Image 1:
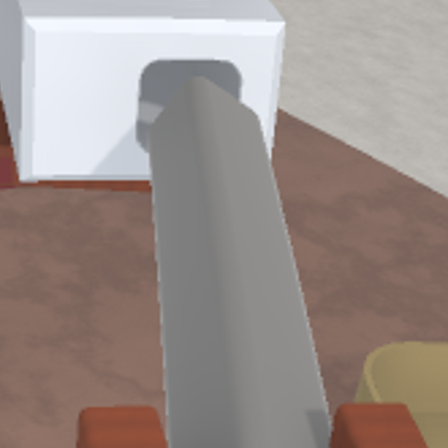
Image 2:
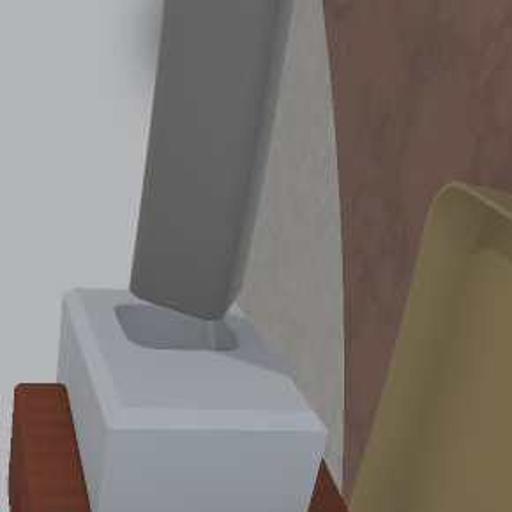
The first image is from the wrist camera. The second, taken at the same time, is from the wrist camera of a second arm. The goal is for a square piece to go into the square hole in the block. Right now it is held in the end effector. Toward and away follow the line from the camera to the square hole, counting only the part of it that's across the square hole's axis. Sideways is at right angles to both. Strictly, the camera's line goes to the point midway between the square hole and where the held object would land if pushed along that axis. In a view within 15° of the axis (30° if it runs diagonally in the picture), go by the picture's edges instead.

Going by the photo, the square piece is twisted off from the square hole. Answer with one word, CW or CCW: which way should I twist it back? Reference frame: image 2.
CCW

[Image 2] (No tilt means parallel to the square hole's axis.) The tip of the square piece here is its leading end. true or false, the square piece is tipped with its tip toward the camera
false

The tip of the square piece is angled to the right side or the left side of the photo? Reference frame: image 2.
It is angled to the left side.

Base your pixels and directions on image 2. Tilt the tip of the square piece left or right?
Right

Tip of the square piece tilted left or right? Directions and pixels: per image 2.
Left

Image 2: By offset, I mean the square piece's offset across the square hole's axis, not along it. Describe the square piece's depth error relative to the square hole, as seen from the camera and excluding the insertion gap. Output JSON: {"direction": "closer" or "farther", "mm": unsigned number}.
{"direction": "farther", "mm": 1.4}
